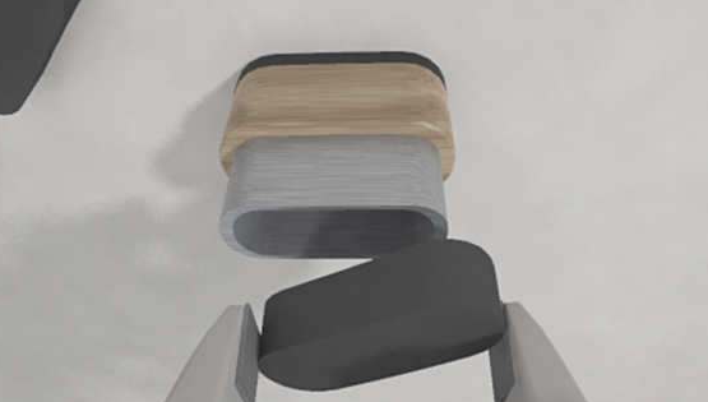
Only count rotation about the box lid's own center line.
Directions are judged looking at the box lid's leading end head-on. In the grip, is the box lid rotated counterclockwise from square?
No
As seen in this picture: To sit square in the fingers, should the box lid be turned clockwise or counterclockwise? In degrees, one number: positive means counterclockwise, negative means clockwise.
-30
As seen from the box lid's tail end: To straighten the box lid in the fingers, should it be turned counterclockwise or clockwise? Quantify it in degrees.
Clockwise, 30°
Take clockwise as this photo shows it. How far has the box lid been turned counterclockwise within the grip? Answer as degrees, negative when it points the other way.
30
